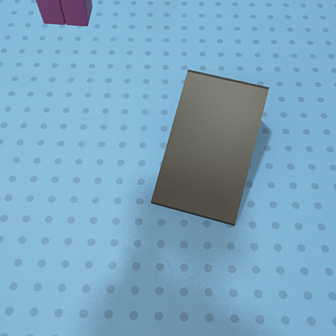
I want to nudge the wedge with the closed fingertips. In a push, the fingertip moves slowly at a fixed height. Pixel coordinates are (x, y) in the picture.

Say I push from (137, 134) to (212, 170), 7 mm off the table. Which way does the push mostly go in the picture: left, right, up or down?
right

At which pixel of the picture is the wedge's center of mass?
(213, 134)

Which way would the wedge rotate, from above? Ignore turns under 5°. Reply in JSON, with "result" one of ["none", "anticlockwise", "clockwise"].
{"result": "anticlockwise"}
